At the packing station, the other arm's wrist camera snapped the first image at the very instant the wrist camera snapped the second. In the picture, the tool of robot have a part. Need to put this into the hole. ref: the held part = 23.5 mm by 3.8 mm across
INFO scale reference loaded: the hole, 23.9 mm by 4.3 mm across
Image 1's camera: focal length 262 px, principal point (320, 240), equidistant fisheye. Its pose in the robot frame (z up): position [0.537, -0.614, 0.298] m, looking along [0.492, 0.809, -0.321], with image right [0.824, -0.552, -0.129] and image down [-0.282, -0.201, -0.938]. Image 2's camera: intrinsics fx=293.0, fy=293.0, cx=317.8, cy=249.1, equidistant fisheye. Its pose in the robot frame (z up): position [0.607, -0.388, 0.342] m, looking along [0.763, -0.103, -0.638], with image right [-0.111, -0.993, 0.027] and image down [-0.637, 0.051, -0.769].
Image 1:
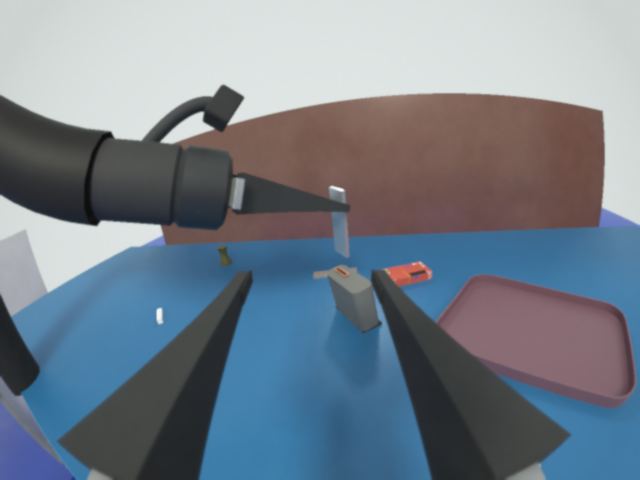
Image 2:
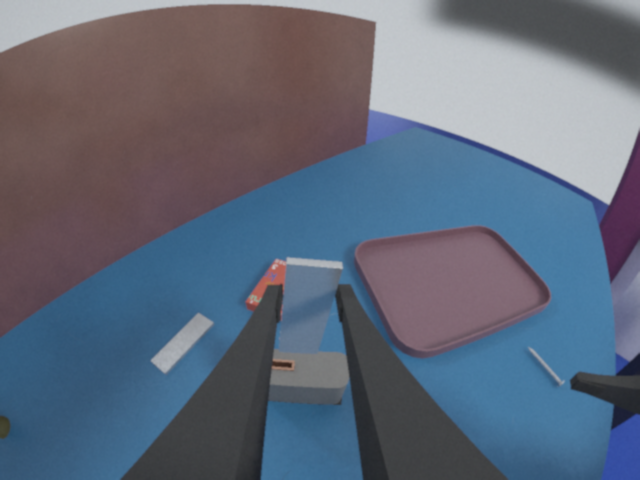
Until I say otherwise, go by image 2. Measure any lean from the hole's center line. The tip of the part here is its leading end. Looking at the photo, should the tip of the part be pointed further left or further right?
It should be pointed further right.

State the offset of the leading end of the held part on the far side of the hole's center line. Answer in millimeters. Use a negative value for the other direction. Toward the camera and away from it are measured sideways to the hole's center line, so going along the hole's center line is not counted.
-5.9

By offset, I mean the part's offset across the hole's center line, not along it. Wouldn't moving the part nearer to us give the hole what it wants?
No

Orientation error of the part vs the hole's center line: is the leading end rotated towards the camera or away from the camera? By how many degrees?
towards, 4.5°
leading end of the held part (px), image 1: (342, 253)
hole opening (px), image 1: (341, 271)
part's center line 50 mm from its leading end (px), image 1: (338, 212)
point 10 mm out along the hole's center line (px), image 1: (339, 264)
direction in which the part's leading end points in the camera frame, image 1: [0.11, 0.90, 0.43]
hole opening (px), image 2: (275, 364)
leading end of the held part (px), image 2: (298, 350)
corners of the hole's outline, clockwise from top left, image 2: (259, 359), (292, 362), (291, 368), (258, 365)
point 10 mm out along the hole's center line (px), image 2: (273, 359)
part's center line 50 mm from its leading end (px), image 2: (307, 301)
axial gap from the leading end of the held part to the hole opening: 31.5 mm
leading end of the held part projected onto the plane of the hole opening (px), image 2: (299, 367)
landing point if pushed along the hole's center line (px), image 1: (347, 276)
